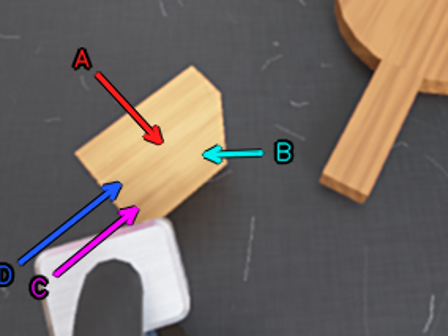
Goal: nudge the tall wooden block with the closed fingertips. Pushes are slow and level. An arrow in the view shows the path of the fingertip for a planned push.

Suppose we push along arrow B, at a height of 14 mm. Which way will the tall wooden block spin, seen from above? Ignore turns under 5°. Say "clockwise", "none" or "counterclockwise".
counterclockwise
